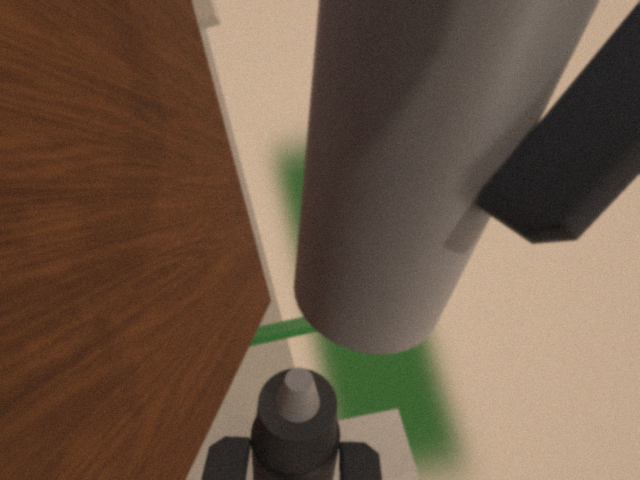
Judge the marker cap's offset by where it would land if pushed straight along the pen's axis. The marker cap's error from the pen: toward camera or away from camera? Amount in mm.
Away from camera, 3 mm.
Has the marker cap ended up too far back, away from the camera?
Yes
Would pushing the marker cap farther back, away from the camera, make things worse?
Yes
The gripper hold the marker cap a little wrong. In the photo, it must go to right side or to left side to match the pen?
Left side
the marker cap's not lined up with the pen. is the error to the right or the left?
to the right
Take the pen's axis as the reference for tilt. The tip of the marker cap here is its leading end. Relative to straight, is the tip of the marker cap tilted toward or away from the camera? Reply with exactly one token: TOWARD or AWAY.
AWAY
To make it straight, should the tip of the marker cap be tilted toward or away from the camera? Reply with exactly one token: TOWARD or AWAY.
TOWARD
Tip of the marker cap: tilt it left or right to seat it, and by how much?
Right by 3°
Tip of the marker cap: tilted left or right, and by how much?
Left by 3°
